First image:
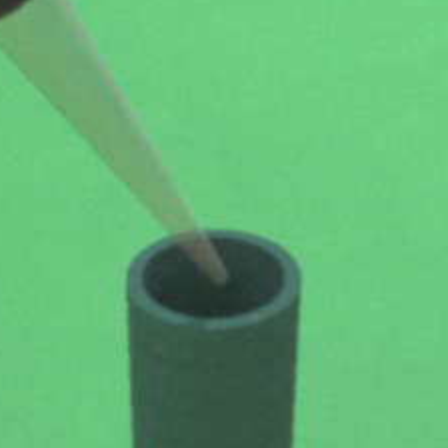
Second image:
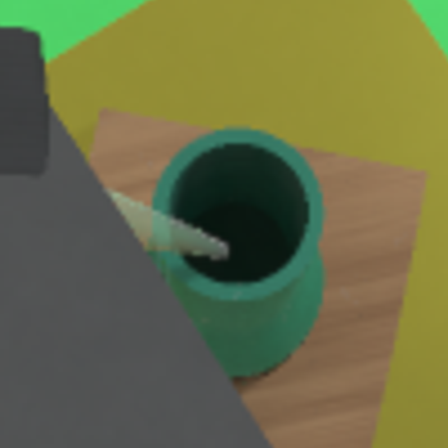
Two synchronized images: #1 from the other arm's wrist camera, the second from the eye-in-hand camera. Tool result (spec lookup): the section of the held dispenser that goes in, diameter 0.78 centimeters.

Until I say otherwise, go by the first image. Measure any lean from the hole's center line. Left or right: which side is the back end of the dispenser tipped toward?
Left

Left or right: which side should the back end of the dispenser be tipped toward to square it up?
Right

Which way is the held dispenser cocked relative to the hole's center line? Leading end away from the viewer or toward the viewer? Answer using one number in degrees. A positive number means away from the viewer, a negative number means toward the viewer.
14

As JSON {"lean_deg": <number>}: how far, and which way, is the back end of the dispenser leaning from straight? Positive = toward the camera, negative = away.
{"lean_deg": 14}

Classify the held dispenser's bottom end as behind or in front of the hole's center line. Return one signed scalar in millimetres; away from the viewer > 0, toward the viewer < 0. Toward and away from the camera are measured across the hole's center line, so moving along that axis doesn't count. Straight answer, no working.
-4.5

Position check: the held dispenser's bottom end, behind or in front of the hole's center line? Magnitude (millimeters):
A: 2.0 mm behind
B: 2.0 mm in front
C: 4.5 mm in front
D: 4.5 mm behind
C
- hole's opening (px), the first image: (213, 276)
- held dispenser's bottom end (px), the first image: (221, 278)
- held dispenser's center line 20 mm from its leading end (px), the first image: (129, 154)
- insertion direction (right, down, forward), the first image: [0.07, 0.77, 0.64]
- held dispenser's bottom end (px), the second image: (223, 250)
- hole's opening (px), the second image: (237, 213)
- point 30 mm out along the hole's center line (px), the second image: (242, 162)
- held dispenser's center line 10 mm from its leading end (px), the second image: (174, 236)
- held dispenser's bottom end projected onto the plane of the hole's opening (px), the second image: (223, 253)
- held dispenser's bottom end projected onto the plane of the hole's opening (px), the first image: (220, 301)
